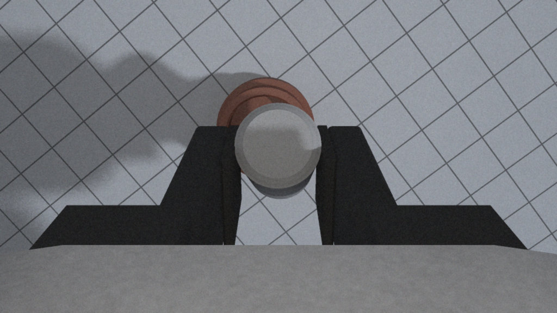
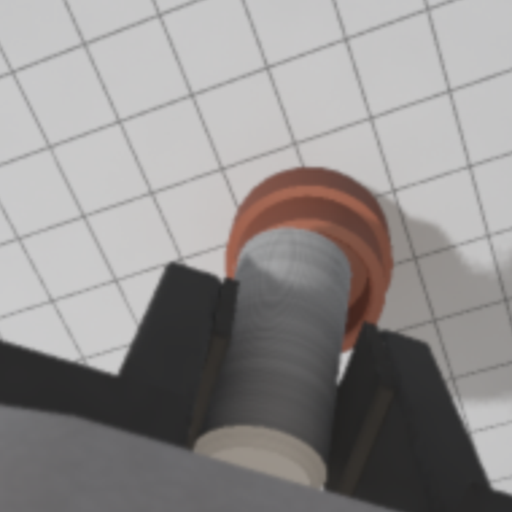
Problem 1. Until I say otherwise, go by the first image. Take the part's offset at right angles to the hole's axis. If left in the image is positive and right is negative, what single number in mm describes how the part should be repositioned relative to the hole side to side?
+5 mm

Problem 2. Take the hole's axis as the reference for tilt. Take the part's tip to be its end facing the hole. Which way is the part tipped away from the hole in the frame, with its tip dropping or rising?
dropping

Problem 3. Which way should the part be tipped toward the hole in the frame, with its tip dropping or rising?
rising

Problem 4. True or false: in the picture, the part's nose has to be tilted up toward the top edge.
True

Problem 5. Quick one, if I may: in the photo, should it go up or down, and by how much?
Up, 9 mm

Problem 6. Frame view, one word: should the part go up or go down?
up
